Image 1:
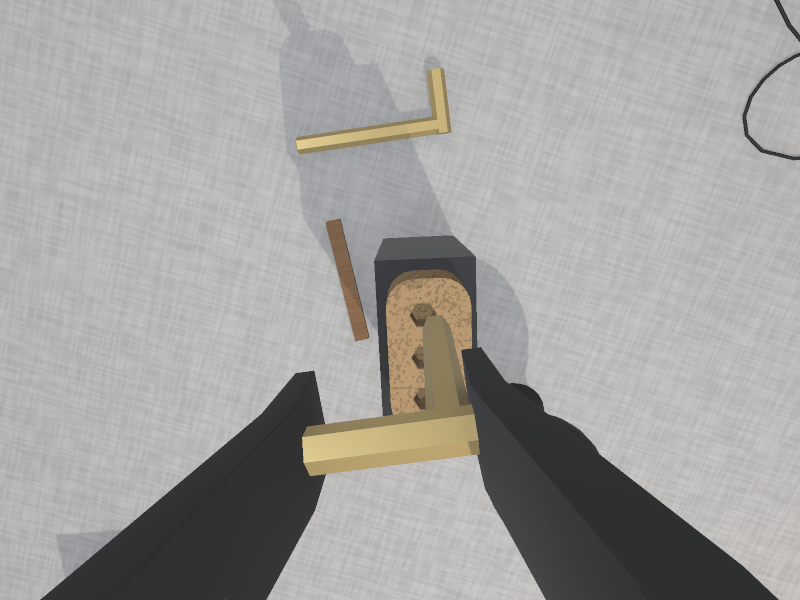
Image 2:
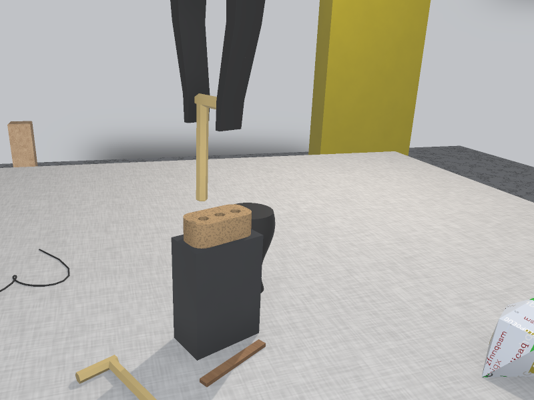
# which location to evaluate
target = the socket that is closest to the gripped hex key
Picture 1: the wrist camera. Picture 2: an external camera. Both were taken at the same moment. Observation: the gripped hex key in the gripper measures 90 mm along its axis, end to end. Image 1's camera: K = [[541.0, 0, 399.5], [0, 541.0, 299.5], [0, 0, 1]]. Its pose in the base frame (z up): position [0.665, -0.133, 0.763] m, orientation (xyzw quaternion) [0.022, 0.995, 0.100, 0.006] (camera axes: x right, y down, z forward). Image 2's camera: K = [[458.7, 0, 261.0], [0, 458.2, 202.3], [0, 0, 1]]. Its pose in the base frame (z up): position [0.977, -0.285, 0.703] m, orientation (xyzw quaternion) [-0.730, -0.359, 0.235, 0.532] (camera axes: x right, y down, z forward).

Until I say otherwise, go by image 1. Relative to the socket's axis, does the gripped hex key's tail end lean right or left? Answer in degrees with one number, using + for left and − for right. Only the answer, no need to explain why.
1.2

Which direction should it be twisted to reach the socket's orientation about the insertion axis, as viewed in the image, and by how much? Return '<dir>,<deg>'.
clockwise,6.3

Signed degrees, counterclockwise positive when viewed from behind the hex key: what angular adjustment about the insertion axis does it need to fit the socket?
-6.3
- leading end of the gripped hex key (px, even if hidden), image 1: (436, 327)
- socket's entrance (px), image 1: (423, 315)
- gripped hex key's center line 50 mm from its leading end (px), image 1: (442, 374)
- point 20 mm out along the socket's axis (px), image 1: (425, 328)
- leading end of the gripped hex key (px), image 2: (201, 199)
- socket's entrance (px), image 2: (203, 218)
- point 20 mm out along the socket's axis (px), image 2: (203, 196)
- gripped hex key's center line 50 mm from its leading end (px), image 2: (202, 143)
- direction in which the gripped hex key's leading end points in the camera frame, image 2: [-0.05, 0.94, 0.34]
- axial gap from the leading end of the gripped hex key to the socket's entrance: 15.5 mm
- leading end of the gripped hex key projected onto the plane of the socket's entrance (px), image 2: (201, 216)
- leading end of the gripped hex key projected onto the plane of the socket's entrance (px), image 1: (433, 317)

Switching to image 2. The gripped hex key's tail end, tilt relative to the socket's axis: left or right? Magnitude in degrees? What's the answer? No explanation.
right, 0.7°

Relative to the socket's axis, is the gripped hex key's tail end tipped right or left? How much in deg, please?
right, 0.7°
